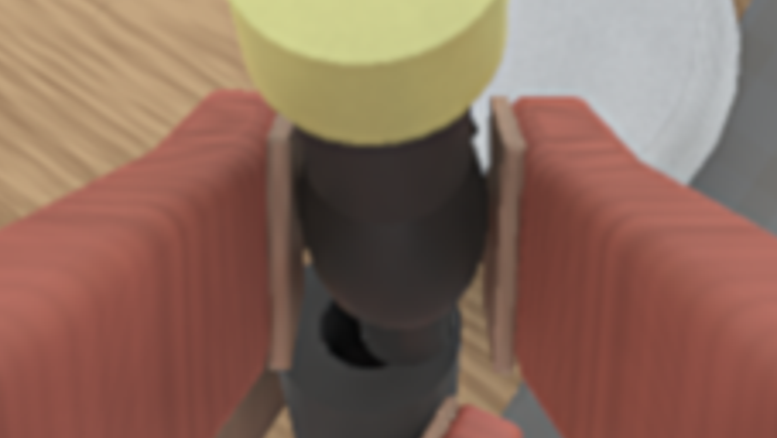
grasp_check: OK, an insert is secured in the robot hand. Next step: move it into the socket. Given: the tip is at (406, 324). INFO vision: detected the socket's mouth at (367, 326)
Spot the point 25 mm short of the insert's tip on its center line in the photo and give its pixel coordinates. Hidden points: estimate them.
(397, 241)
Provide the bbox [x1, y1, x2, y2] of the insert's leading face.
[363, 284, 450, 365]
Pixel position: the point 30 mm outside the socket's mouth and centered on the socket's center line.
(359, 201)
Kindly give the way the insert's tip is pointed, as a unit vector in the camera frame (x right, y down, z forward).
[0.05, 0.50, 0.86]
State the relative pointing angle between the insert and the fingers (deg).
43
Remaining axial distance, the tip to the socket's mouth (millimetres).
3.4 mm
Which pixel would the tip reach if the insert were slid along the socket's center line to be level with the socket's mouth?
(406, 336)
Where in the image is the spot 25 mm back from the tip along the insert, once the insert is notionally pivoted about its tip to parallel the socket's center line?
(406, 221)
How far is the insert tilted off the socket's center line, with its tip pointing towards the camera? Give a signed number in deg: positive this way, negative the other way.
-5
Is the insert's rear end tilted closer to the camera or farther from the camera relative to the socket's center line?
closer
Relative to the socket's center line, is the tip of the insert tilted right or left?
right
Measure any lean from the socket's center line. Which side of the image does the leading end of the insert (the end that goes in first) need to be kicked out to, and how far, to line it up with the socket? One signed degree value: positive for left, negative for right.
2°
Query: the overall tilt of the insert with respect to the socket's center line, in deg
6
